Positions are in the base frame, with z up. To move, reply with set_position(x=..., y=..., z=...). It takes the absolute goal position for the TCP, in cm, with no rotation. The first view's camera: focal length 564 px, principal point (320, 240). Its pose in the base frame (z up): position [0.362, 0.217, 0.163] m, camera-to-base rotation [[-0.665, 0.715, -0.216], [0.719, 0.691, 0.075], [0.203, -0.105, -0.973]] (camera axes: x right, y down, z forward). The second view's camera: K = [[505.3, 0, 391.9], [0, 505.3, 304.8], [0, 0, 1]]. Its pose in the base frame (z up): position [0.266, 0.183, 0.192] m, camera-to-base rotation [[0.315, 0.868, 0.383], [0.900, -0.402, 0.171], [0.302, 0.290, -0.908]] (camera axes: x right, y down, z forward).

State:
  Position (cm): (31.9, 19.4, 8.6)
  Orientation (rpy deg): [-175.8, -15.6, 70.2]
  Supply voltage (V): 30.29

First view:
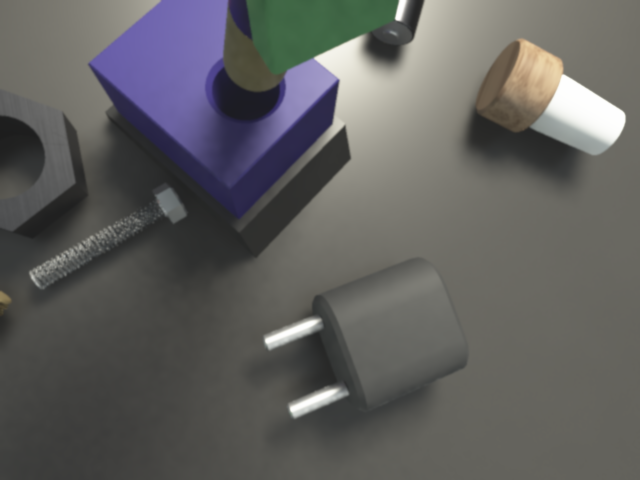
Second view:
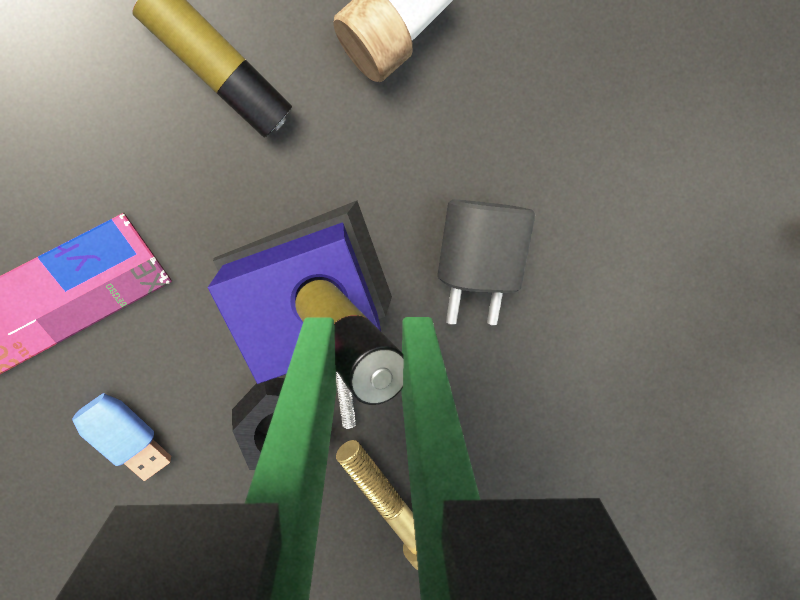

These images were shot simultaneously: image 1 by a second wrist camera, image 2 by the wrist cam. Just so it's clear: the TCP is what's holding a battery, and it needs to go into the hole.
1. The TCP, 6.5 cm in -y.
set_position(x=31.9, y=12.9, z=8.6)

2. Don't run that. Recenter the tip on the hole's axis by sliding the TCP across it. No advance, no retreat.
set_position(x=32.2, y=19.3, z=8.6)

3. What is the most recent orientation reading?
[-175.8, -15.6, 70.2]
